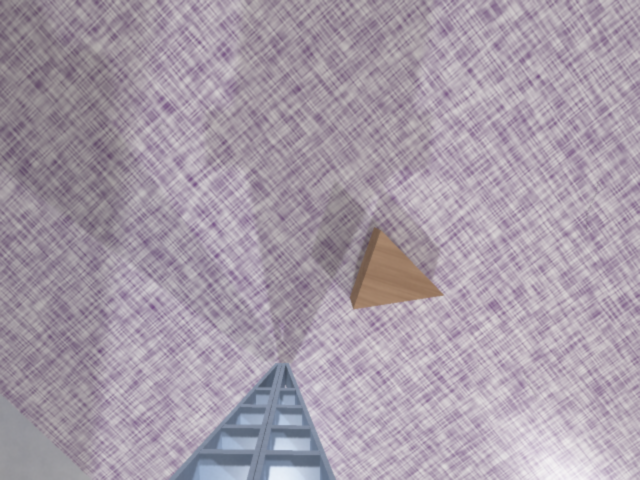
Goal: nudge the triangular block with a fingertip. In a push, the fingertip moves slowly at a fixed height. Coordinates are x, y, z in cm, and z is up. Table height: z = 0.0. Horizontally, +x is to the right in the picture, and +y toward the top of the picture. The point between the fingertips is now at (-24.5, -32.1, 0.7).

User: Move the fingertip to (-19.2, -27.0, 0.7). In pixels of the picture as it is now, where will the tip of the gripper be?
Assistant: (392, 274)

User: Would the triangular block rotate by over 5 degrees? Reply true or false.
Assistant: true

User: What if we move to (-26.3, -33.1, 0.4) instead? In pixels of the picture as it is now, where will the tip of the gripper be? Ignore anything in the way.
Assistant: (248, 389)

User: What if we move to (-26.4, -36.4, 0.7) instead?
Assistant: (247, 451)

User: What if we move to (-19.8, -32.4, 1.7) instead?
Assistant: (380, 392)
